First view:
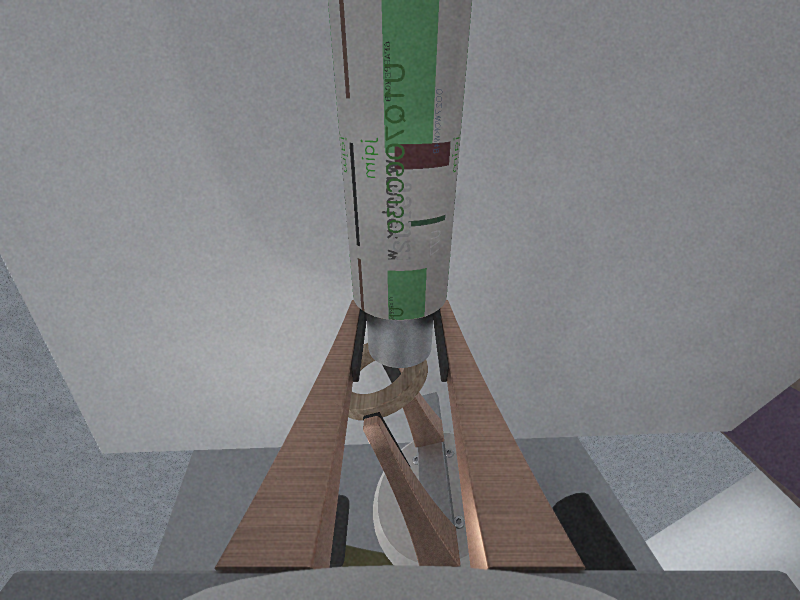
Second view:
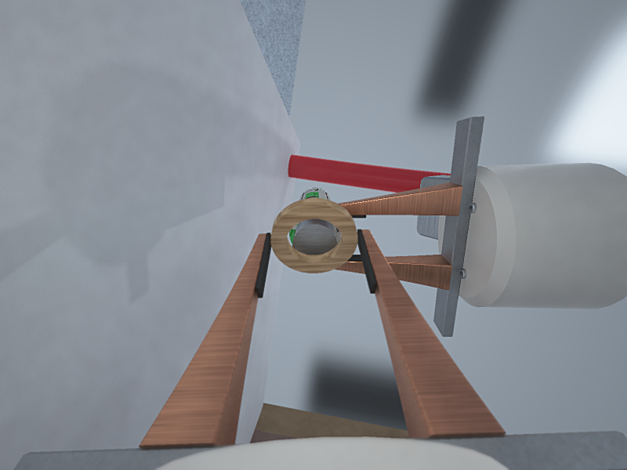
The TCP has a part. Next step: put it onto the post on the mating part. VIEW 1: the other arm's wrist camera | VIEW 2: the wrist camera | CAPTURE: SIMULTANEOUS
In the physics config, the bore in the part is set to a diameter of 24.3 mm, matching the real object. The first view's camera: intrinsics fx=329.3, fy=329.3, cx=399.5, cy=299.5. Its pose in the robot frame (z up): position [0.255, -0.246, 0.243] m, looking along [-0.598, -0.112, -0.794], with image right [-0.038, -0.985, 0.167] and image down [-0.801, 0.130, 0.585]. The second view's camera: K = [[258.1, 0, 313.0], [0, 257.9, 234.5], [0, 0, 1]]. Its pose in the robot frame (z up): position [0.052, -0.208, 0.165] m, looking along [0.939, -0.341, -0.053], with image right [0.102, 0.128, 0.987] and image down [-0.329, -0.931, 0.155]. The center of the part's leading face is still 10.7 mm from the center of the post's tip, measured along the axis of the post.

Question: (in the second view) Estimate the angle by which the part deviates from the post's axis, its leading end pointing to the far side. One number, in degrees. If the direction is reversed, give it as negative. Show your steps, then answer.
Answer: Leading end at x=314, y=234
10 mm back along its center line: x=314, y=249
If it were straight, that would be at x=314, y=241
The difference has a component of 7.7 px to the far side
At about 2.27 px/mm, that's 7.7 / 2.27 = 3.4 mm
Its back end leans asin(3.4 / 10) = 20° that way, so its leading end points to the near side
Answer: -20
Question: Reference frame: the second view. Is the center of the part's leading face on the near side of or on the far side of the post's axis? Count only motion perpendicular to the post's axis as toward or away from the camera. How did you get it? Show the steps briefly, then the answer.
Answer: The second view: leading end at x=314, y=234, post at x=314, y=246
The first view: leading end at x=375, y=368, post at x=399, y=346
Let g be the gap along the axis, d the offset away from the second view's camera, and s the offset to the right in the second view
s ≈ -0.4 mm
In the second view it looks -5.1 mm out along the axis: 0.33 g + 0.94 d = -5.1
In the first view it looks 8.3 mm out along the axis: 0.77 g - 0.03 d + 0.63 s = 8.3
Solving: g = 10.7 mm, d = -9.2 mm
Answer: near side
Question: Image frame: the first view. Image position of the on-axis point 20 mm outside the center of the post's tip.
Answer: x=399, y=386
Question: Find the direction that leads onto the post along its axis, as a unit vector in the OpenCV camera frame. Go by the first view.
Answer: [0.00, -0.85, -0.52]
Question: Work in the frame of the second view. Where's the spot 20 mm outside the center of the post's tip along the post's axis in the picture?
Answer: x=314, y=261
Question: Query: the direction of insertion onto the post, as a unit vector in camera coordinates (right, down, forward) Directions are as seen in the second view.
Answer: [0.01, -0.29, 0.96]
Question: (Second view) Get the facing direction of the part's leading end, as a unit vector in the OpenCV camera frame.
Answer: [-0.02, -0.60, 0.80]
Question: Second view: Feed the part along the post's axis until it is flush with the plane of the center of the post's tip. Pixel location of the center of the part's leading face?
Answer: x=314, y=228
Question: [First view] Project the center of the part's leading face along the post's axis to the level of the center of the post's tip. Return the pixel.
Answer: x=374, y=346
